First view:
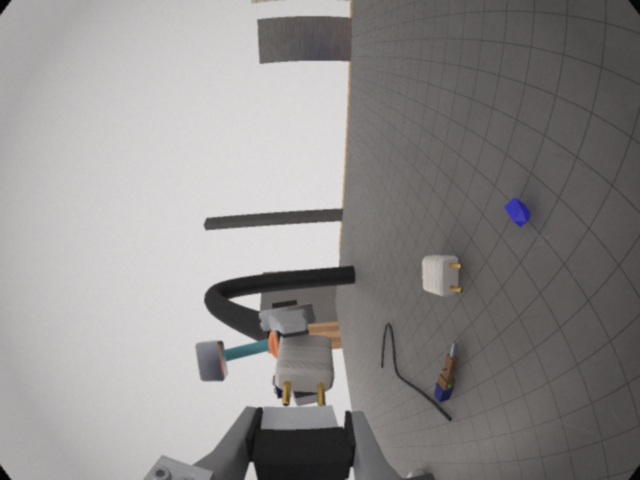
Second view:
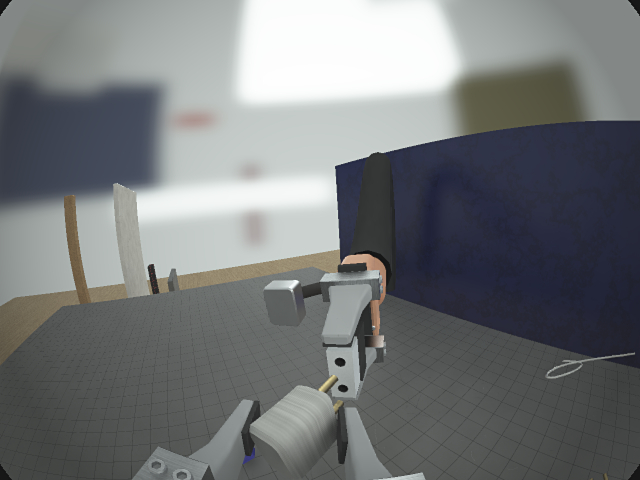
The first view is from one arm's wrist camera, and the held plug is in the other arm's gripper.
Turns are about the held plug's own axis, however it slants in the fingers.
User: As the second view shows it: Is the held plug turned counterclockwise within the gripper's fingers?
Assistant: yes
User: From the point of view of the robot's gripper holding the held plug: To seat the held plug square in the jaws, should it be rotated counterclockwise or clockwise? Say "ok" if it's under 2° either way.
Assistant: clockwise
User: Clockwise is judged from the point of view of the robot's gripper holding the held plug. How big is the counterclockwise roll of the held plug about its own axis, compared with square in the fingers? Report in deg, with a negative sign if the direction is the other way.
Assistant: 17
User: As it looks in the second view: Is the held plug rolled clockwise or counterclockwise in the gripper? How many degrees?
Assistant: 17° counterclockwise
